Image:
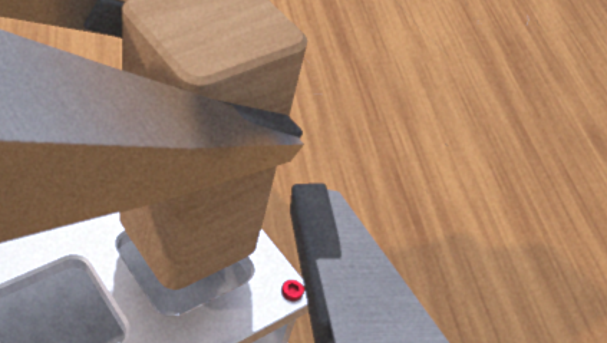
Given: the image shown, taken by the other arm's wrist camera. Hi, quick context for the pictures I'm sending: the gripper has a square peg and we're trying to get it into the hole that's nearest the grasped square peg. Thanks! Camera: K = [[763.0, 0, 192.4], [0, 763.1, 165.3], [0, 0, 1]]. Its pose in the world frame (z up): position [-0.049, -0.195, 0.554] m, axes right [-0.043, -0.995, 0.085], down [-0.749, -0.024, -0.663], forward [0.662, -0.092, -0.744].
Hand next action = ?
It's lined up and straight, so push it straight in.

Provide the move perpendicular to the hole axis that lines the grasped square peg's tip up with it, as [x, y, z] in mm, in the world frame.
[0.0, -0.1, 0.0]
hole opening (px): (184, 255)
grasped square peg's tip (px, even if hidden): (187, 233)
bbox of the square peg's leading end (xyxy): [118, 182, 256, 292]
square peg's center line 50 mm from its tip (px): (204, 105)

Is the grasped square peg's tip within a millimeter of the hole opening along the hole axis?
no
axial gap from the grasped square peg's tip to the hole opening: 10.8 mm
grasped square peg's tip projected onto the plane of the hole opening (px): (184, 255)
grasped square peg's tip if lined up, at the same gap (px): (187, 233)
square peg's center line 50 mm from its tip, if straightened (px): (204, 105)
